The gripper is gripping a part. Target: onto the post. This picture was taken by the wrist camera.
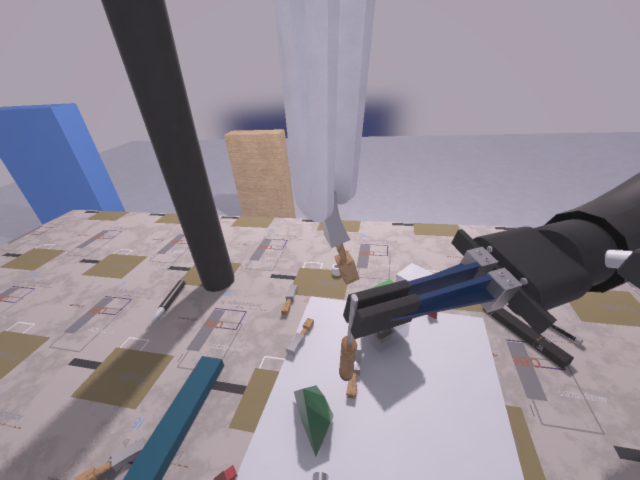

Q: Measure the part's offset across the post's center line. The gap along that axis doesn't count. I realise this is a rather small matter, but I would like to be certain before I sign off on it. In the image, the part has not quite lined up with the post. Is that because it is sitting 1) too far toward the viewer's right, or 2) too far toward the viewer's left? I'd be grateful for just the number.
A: 2
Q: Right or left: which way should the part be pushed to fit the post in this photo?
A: It should be pushed to the right.
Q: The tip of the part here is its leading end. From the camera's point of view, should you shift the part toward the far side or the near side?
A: The near side
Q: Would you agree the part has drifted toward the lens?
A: No
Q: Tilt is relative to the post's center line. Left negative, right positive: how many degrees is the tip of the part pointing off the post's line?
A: 17°
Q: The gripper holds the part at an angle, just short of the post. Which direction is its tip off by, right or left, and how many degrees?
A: Right, 17 degrees
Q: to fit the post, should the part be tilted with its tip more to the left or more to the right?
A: left
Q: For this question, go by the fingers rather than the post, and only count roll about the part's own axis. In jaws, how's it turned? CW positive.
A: +31°
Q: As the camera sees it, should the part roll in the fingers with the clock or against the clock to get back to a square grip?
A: against the clock
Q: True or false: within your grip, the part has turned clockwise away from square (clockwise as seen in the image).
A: True
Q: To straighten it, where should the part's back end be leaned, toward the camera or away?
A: It should be leaned toward the camera.
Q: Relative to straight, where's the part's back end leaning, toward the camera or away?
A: It's leaning away from the camera.
